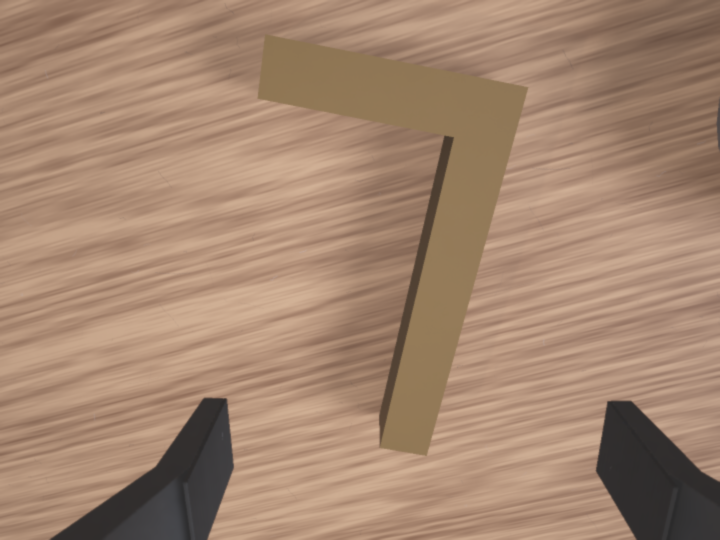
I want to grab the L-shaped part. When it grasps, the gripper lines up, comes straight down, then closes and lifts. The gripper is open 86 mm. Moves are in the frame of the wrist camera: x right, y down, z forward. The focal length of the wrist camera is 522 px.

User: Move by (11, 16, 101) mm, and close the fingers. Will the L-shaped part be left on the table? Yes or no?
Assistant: No

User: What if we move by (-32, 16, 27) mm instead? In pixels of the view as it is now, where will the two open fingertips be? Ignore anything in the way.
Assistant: (144, 460) and (444, 463)

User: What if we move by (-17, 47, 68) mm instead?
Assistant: (230, 504) and (467, 507)

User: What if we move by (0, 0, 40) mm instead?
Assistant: (262, 393) and (541, 395)

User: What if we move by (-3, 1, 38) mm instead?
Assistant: (251, 397) and (532, 399)
